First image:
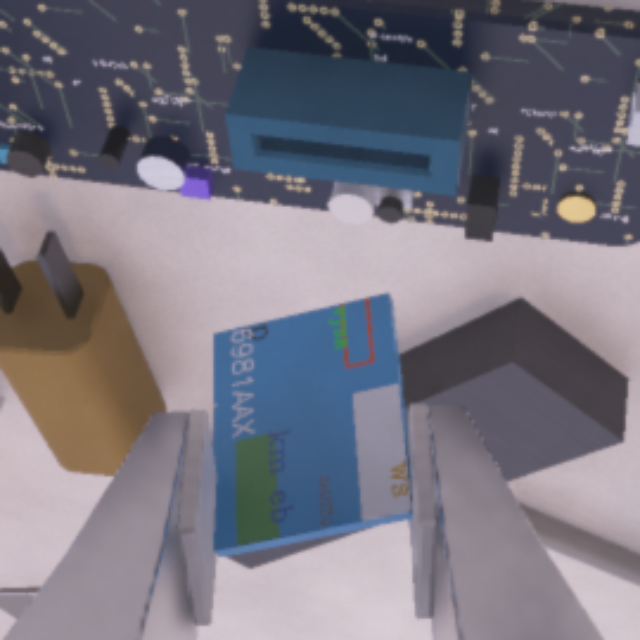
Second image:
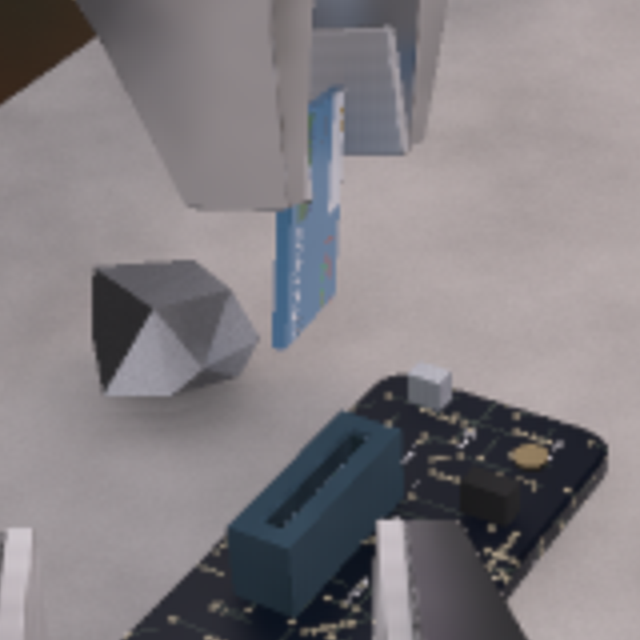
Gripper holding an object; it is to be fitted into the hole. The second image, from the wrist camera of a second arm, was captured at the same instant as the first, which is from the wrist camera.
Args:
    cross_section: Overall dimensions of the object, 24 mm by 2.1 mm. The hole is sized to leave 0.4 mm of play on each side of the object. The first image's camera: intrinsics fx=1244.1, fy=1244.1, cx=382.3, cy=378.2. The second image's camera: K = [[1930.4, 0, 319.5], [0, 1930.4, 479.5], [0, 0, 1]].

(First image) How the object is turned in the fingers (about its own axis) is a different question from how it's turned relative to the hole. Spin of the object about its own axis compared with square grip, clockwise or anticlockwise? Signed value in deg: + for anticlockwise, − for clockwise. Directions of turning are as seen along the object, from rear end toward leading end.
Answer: 16
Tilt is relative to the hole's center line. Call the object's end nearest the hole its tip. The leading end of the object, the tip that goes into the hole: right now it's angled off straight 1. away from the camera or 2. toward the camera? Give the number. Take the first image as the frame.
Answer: 1
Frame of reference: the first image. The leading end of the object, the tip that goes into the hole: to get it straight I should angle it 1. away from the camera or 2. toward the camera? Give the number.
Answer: 2
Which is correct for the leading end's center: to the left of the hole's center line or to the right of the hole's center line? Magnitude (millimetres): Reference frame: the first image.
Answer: 0 mm
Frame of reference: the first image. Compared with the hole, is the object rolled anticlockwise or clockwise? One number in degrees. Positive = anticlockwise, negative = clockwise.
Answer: 15
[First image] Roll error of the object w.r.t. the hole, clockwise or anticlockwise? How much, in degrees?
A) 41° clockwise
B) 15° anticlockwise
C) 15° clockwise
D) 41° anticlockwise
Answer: B
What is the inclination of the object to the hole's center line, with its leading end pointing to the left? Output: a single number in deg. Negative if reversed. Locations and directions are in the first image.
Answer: 13
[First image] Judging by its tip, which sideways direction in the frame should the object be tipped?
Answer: Right
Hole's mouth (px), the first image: (342, 155)
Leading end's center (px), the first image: (302, 316)
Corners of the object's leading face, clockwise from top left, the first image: (213, 332), (389, 291), (393, 300), (219, 341)
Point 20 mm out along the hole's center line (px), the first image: (315, 264)
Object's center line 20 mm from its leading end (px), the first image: (309, 447)
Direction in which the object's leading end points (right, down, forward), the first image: [-0.08, -0.82, 0.57]
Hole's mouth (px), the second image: (316, 476)
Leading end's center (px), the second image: (304, 321)
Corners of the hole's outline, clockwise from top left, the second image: (349, 431), (365, 436), (280, 525), (264, 519)
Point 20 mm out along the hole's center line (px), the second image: (308, 371)
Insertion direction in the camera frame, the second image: [0.06, 0.78, 0.62]
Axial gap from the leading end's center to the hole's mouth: 29 mm
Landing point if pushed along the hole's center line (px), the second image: (316, 476)
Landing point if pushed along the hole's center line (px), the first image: (343, 155)
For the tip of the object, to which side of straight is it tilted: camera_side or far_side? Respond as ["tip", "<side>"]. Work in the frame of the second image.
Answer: ["tip", "camera_side"]
